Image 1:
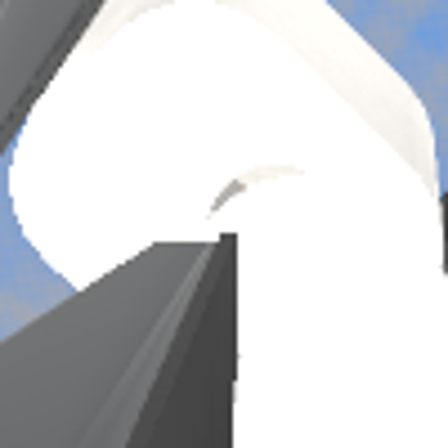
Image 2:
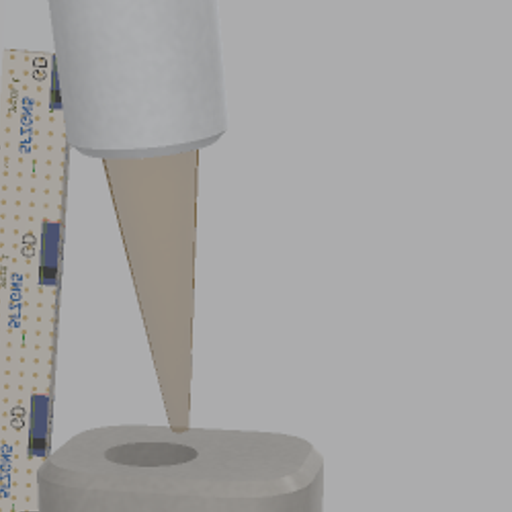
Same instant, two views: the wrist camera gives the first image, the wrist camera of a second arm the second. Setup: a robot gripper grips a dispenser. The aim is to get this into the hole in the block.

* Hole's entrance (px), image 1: [276, 233]
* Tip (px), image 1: [249, 201]
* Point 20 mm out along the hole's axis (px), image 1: [269, 318]
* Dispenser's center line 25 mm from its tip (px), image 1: [297, 287]
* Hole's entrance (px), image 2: [150, 454]
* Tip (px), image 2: [180, 429]
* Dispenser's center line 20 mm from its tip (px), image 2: [157, 223]
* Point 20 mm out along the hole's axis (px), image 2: [147, 246]
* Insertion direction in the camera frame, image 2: [-0.01, 0.94, 0.33]
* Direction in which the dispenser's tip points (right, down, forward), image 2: [0.08, 0.89, 0.44]
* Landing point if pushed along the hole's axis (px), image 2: [180, 458]
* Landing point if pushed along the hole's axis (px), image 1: [250, 190]
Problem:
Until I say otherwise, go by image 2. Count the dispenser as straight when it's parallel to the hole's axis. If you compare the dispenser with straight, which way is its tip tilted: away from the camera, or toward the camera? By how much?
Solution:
Away from the camera, 7 degrees
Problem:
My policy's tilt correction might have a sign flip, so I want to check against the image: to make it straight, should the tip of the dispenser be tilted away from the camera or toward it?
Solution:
The tip should be tilted toward the camera.
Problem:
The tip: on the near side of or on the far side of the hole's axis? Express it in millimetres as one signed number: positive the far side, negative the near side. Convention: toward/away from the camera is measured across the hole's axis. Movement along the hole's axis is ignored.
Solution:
-1.6
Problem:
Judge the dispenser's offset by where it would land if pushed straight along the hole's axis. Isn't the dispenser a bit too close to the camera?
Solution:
Yes
